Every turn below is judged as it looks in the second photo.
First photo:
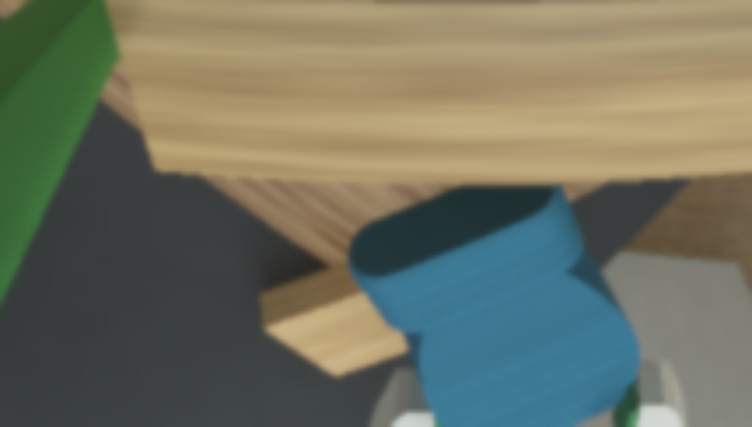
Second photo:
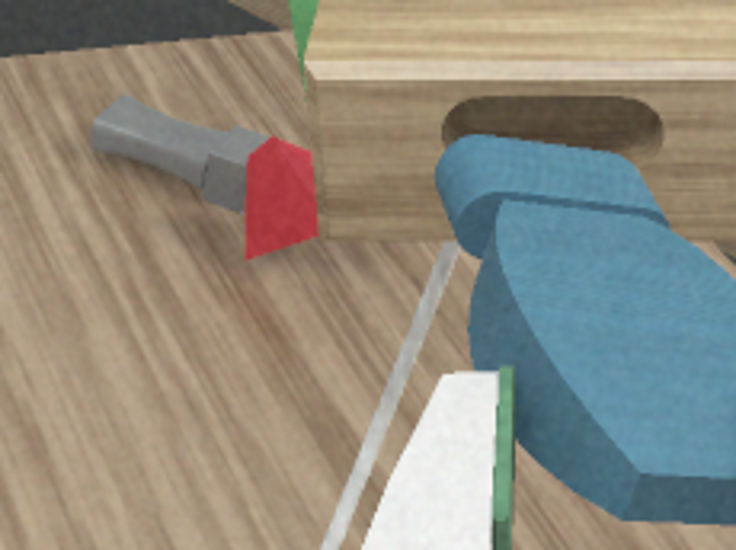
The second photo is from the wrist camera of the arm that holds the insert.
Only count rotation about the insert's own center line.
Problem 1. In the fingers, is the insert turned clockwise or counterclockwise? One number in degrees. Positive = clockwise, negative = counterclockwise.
18.0

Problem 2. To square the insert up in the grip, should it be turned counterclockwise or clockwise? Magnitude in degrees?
counterclockwise, 18.0°
